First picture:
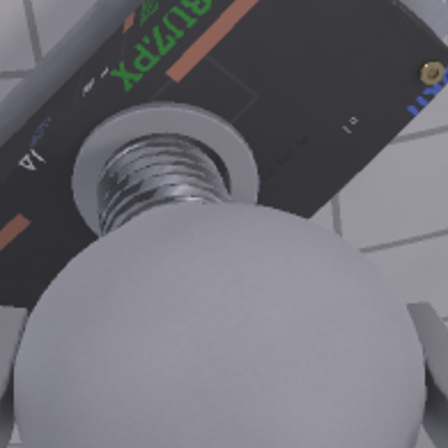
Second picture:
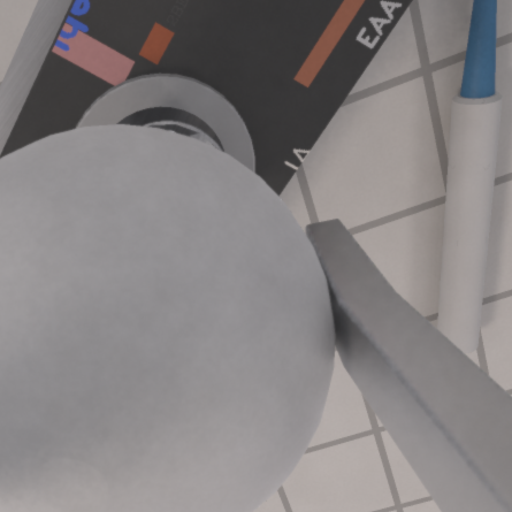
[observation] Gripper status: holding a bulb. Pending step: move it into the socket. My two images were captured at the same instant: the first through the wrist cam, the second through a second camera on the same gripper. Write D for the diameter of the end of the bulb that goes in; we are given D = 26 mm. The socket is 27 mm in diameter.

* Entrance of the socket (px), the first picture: [165, 188]
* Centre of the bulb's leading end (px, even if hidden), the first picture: [158, 189]
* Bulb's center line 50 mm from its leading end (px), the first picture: [206, 349]
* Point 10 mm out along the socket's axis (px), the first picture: [164, 214]
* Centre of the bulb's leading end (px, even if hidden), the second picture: [168, 180]
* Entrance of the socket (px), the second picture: [160, 173]
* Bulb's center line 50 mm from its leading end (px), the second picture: [128, 307]
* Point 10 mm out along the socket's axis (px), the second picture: [162, 191]
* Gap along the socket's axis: 2.0 mm
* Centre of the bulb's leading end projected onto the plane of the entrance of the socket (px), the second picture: [168, 177]
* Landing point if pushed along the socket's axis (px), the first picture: [158, 184]
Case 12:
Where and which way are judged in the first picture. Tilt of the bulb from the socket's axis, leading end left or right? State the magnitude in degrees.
Left, 9°
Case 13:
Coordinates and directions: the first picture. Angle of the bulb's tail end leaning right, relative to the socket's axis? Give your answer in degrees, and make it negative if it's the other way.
9
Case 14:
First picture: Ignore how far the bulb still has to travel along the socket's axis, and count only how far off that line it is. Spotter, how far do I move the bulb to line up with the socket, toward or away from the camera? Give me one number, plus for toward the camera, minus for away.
-1.1 mm
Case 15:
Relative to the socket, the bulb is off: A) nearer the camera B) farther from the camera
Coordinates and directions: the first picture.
A
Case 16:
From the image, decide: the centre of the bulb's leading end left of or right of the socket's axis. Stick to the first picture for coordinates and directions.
Left
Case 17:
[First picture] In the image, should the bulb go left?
No
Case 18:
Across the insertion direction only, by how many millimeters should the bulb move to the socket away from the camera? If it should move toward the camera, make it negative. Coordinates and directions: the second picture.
-0.9 mm
